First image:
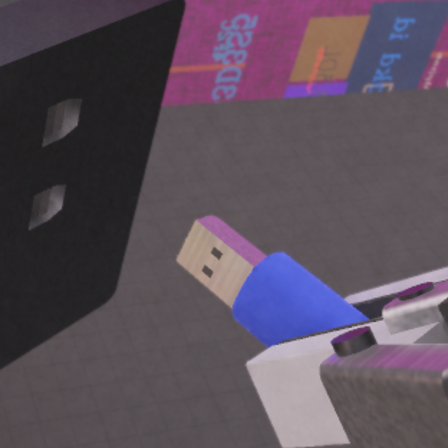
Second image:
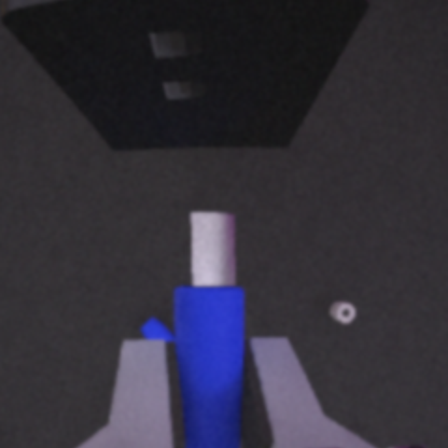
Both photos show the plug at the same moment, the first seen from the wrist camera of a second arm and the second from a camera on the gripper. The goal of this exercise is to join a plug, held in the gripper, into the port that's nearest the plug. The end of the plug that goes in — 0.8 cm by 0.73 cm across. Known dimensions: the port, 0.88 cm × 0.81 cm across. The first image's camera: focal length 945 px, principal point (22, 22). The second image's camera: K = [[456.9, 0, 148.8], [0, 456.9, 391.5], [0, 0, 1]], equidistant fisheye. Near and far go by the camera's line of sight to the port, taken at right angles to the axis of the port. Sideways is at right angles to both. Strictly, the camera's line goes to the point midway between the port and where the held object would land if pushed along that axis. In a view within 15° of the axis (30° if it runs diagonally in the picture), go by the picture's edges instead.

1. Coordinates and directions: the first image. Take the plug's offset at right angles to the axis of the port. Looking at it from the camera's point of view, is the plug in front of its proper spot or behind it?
behind

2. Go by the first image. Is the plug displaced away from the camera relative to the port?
Yes

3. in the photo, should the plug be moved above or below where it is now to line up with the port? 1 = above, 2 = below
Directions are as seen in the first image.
1

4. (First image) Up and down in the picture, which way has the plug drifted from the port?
Down

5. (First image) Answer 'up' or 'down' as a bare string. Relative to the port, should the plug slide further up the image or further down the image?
up

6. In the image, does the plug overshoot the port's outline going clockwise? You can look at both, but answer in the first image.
Yes.

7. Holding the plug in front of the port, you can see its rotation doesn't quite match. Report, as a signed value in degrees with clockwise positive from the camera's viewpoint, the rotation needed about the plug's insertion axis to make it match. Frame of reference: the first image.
-17 degrees
